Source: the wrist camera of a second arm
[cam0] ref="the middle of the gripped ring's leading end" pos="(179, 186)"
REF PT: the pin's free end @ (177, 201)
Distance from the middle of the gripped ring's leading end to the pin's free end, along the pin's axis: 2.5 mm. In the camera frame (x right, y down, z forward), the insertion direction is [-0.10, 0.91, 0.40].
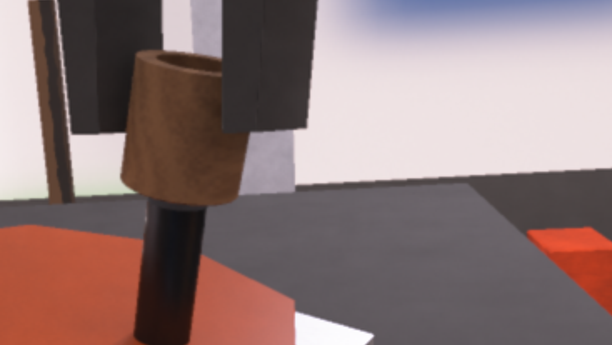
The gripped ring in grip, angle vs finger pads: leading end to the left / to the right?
Left
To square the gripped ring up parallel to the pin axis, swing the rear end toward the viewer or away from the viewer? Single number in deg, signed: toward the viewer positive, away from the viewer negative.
-1
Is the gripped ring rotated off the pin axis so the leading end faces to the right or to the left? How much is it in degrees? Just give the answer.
Left, 2 degrees
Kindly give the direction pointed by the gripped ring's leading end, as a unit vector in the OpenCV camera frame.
[-0.14, 0.90, 0.41]
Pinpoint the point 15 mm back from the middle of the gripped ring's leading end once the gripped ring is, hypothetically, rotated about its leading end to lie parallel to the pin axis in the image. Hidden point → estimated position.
(190, 94)
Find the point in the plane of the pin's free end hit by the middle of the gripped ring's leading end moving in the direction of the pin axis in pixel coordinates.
(177, 201)
